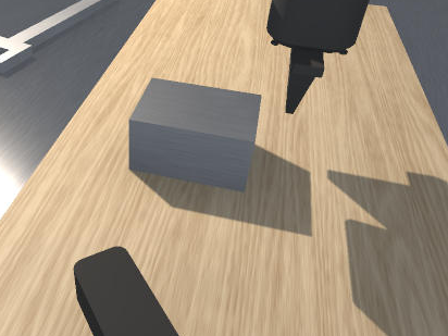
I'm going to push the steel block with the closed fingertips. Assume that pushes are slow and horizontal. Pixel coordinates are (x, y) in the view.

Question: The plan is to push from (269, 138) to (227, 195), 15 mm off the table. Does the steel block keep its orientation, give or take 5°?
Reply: No.
